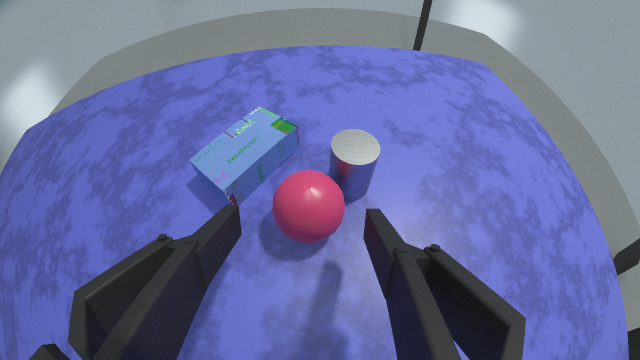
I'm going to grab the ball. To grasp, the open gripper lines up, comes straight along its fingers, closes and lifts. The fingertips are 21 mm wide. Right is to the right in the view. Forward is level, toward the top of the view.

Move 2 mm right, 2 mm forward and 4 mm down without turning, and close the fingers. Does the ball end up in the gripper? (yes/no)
no

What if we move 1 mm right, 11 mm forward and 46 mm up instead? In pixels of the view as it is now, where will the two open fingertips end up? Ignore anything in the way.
(223, 160) and (381, 163)

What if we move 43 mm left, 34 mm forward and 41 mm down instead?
(214, 203) and (301, 207)
